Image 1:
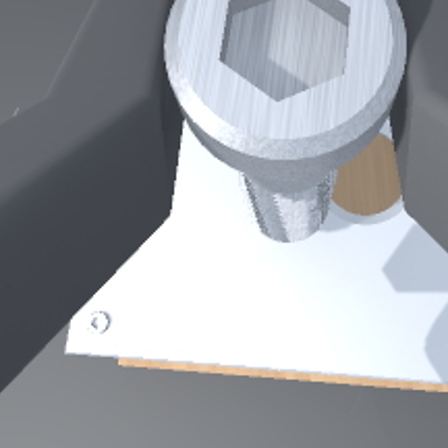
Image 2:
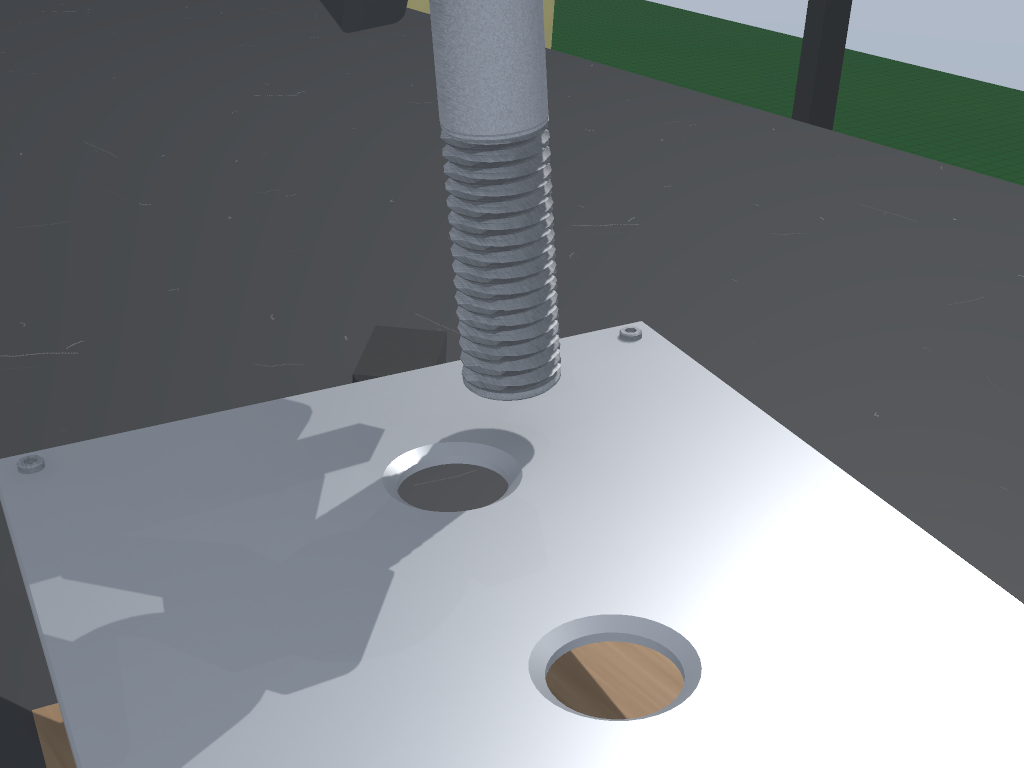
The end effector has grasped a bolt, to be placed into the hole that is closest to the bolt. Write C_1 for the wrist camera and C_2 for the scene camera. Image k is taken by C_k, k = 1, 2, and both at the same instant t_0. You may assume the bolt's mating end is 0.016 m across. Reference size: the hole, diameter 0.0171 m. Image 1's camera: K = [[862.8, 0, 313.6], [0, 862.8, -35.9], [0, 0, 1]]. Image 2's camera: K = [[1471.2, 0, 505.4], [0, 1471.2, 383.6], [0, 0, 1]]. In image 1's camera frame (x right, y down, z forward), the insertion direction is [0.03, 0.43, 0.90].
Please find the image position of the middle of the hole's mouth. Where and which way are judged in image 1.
(364, 170)

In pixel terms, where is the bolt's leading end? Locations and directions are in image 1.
(287, 199)

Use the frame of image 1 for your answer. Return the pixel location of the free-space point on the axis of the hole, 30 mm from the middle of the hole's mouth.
(368, 130)

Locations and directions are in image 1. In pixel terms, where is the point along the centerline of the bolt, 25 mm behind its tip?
(287, 167)

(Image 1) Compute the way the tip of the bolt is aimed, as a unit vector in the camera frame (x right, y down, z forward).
[-0.02, 0.45, 0.89]

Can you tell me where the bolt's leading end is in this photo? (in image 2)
(512, 377)

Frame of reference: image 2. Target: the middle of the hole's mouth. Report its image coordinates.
(452, 475)

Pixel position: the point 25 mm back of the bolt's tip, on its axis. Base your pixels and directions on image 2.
(501, 229)

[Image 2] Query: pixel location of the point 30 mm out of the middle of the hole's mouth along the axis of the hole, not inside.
(444, 291)

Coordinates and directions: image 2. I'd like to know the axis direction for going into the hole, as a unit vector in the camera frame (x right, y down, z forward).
[0.02, 0.89, 0.45]

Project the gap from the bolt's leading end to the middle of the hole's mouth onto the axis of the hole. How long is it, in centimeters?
0.95 cm

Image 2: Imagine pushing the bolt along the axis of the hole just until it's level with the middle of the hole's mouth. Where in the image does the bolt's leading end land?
(513, 431)

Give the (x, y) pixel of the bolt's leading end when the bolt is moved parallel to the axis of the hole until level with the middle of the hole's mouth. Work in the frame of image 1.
(290, 208)

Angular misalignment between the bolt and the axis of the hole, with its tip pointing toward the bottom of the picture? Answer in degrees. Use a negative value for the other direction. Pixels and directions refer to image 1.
+1.1

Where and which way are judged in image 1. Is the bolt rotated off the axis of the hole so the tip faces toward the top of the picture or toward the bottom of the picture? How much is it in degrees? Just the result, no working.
1.1° down

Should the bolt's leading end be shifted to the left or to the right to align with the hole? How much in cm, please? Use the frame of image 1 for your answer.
1.46 cm right

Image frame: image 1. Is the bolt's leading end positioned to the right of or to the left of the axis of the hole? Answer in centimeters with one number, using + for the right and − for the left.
-1.46

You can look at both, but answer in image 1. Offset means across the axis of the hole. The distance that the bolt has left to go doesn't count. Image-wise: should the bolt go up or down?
Up

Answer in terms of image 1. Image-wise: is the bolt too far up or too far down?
Too far down
